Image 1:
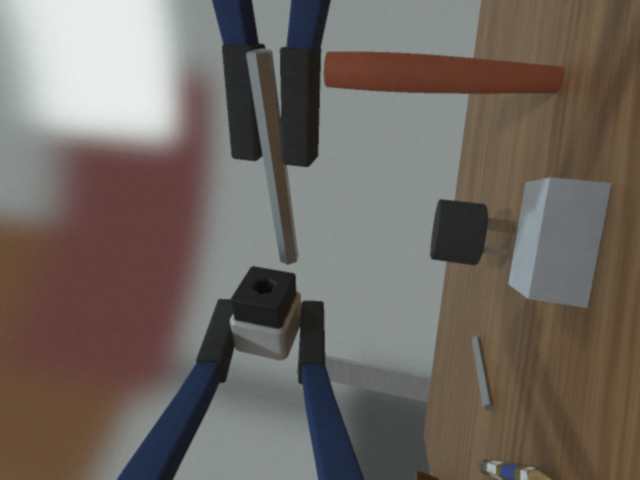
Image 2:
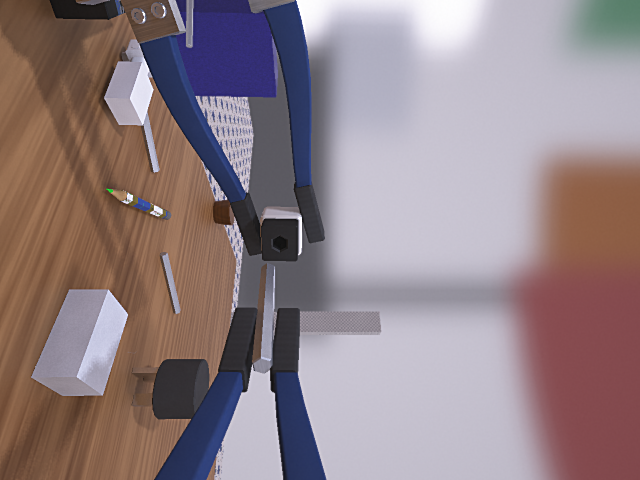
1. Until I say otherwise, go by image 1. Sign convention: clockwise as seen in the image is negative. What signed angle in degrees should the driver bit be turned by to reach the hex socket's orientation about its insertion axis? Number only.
-7
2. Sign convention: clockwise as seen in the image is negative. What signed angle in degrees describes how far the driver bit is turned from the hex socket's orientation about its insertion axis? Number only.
7
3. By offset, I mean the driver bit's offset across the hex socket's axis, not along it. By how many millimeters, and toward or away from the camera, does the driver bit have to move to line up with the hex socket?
8.5 mm toward the camera.
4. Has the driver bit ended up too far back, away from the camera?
Yes
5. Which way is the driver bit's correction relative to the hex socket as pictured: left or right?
Left
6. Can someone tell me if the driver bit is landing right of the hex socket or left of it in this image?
It's landing right of it.
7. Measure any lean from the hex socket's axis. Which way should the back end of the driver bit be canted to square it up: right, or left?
It should be canted right.
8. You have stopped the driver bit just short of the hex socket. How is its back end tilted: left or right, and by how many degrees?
Left, 4°
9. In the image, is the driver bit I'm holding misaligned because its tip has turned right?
Yes
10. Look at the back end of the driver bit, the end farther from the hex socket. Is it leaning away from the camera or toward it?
Away
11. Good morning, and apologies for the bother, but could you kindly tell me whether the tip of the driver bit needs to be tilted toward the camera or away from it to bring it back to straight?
Away
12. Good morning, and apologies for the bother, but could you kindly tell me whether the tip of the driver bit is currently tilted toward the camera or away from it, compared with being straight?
Toward
